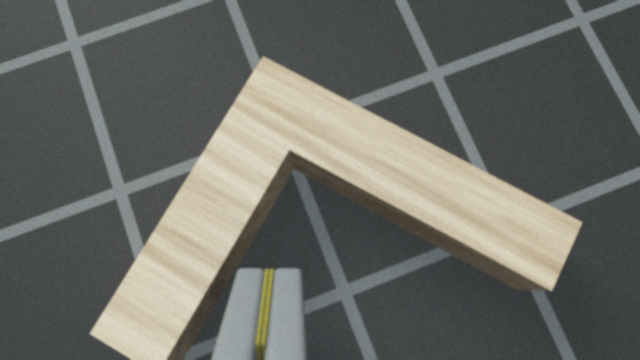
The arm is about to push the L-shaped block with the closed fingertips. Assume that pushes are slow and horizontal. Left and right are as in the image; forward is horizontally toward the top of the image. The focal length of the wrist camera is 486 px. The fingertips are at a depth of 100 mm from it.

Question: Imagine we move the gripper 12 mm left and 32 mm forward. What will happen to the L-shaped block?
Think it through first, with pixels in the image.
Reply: The push goes from [271, 299] to [219, 150].
In the image, it goes mostly up.
The center of mass is at [318, 202].
The push's line passes left of the center of mass.
Pushing up, left of the center of mass, turns it clockwise.
Answer: It slides, and turns clockwise by about 35° (seen from above).
